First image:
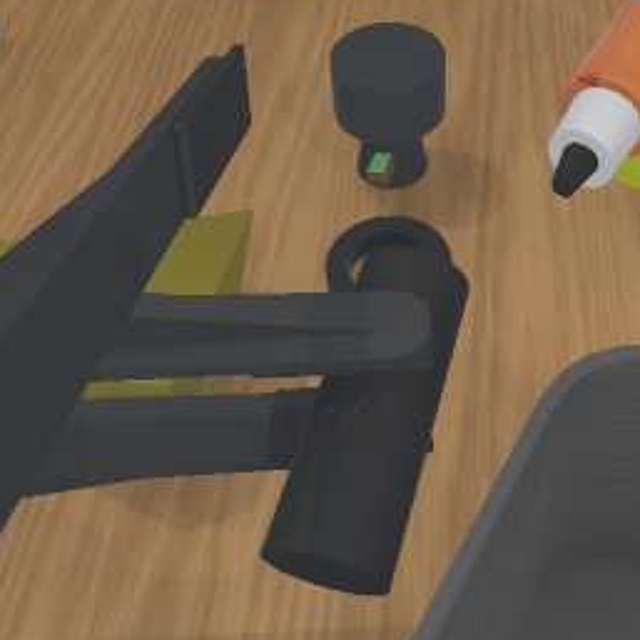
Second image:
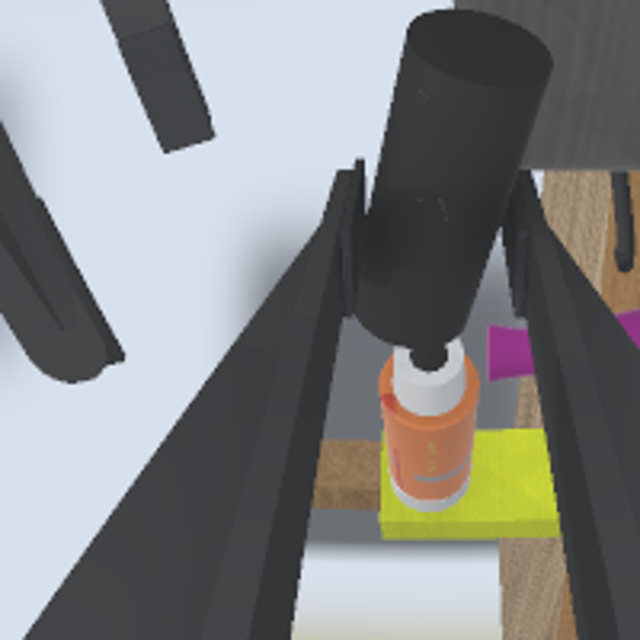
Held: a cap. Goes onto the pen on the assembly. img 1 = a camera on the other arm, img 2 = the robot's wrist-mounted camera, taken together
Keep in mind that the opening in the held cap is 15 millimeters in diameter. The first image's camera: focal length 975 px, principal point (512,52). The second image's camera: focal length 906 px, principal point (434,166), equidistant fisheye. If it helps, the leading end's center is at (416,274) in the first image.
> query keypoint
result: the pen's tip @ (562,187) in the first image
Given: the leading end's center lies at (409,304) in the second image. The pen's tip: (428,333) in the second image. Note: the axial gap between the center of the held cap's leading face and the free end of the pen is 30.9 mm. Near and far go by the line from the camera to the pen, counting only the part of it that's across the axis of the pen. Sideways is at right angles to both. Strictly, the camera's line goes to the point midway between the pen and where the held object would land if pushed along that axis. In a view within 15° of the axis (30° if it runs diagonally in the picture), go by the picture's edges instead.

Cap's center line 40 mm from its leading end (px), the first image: (333,545)
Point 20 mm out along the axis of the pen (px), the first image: (512,265)
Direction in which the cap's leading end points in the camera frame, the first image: [0.21, -0.74, 0.64]
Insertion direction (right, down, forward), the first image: [0.44, -0.53, 0.73]
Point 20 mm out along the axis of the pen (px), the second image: (428,275)
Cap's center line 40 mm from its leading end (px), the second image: (473,70)
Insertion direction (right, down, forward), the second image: [0.00, 0.62, 0.78]
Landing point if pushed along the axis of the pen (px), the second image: (413,392)
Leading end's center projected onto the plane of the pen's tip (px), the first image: (504,155)
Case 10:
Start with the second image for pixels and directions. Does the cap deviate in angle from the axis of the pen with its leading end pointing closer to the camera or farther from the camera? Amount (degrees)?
Closer, 14 degrees
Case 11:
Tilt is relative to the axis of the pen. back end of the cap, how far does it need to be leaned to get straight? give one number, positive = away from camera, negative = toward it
-14°
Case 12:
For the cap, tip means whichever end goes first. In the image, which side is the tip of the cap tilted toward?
Left
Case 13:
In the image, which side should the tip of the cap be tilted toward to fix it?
Right
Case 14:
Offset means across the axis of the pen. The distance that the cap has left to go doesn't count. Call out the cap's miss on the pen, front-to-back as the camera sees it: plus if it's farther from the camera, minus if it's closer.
-12 mm
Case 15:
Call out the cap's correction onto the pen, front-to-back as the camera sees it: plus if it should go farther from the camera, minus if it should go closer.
+12 mm
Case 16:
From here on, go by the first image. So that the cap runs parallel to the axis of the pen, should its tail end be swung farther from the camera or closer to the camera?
Closer
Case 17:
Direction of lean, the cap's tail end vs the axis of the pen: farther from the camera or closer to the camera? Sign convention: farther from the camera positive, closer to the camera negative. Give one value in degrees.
6
